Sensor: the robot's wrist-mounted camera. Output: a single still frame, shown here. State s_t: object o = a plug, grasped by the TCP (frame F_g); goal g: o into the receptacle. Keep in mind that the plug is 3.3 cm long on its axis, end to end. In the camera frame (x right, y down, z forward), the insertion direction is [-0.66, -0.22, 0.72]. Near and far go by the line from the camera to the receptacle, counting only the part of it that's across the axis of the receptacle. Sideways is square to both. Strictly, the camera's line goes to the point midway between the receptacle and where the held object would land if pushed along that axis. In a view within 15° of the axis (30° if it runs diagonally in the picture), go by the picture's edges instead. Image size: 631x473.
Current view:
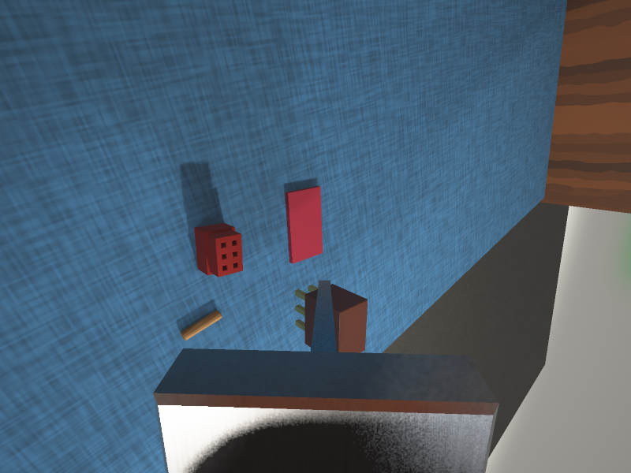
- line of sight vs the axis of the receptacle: 32°
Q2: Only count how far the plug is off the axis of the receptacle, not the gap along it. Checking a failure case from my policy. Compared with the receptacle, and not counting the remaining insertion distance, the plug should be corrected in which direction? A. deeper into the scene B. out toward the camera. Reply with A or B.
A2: A
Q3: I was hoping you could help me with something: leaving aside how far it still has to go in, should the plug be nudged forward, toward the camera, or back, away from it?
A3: back
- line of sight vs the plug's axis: 47°
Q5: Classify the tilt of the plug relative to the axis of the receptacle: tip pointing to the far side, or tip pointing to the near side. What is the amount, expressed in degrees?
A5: 0°
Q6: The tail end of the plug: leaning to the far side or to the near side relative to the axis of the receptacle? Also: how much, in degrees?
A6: 0°
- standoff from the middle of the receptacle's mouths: 83 mm
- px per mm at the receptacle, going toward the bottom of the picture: 1.5
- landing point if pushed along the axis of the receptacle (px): (223, 260)
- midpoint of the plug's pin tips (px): (303, 304)
